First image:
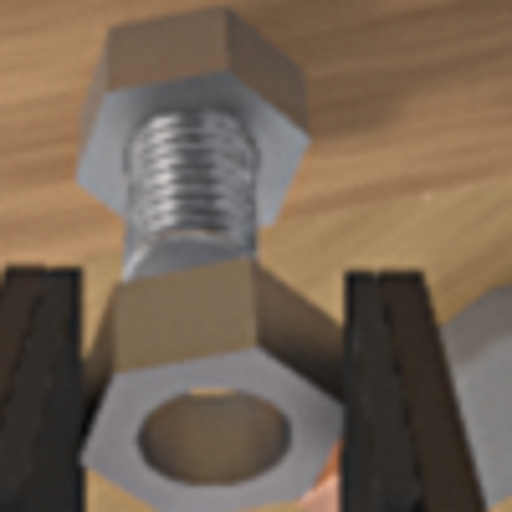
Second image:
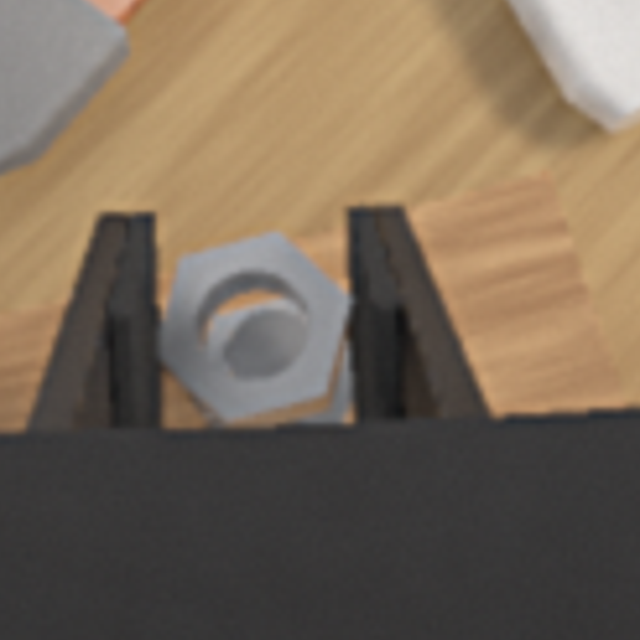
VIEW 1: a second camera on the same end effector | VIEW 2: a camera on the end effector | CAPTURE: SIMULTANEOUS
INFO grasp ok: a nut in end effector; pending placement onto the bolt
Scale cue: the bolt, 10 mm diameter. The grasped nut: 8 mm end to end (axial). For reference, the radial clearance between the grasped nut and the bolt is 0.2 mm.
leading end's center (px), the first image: [209, 345]
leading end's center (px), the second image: [258, 344]

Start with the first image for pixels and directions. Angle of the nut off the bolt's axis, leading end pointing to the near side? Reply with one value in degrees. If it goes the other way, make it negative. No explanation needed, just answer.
1
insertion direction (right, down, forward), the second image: [0.01, 0.44, 0.90]
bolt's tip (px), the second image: [273, 353]

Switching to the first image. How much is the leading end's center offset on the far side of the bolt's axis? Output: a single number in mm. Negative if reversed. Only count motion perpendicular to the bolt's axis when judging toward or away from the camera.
0
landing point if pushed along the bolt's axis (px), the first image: [208, 283]
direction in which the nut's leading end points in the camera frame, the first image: [-0.04, -0.59, 0.81]
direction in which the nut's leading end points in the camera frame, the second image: [0.04, 0.46, 0.89]
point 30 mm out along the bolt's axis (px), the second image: [264, 289]
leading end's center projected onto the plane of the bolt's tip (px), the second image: [260, 355]
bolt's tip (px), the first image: [191, 284]

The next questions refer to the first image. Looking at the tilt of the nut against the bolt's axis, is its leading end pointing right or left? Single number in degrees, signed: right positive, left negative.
-2
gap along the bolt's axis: 6 mm
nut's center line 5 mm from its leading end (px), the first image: [212, 399]
